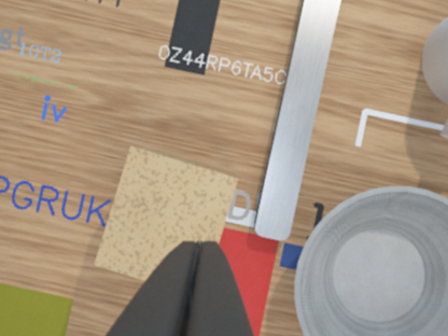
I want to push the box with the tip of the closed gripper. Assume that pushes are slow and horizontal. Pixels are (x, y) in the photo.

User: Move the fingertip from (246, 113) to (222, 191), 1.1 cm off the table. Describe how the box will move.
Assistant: It slides, and turns clockwise by about 40° (seen from above).
